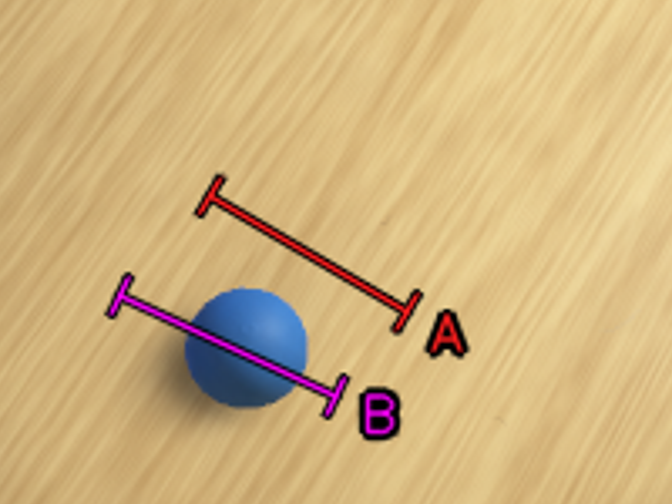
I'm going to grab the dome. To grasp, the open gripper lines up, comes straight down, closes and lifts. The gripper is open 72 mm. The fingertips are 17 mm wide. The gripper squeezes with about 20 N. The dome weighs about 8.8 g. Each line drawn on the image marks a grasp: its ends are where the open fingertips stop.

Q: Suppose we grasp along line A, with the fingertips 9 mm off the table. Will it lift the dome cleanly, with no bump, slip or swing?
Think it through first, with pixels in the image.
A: Open fingertips: (210, 196) and (407, 311)
Way in: clear.
Between the pads: nothing. They close 9 mm to the side of it.
Answer: No
